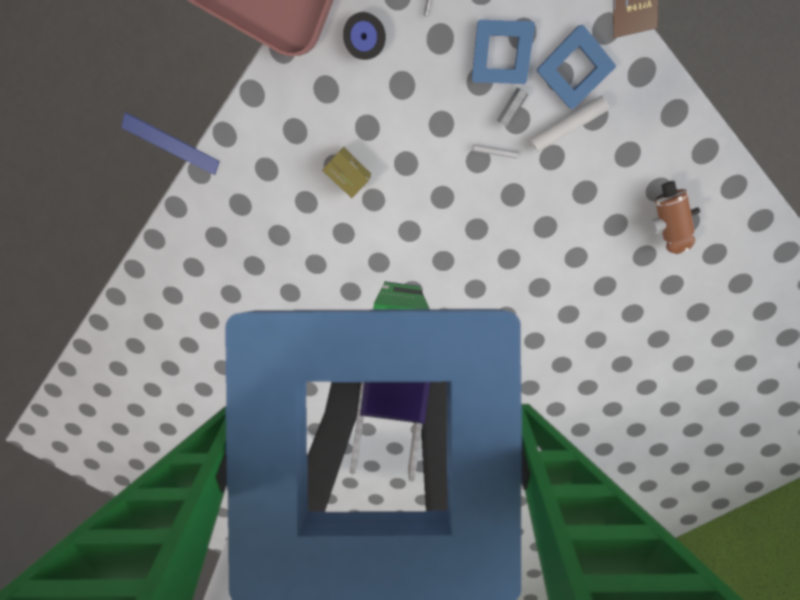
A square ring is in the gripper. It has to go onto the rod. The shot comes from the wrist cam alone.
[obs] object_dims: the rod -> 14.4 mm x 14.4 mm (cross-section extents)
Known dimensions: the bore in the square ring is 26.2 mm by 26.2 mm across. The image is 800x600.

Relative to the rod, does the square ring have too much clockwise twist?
No.
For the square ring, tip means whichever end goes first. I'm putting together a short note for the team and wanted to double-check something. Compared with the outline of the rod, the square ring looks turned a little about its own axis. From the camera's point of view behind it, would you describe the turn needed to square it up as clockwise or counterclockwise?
Clockwise
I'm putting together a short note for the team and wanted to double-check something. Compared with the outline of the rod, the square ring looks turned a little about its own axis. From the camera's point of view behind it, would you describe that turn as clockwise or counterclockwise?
Counterclockwise
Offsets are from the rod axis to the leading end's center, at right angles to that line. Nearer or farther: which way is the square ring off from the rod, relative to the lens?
Farther
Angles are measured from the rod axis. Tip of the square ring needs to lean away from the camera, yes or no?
No
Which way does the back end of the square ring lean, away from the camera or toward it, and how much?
Toward the camera, 5 degrees.
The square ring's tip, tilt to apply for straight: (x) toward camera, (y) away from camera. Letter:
x
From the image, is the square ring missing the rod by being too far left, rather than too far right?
Yes
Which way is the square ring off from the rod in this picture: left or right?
left
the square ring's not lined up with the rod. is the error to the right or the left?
to the left
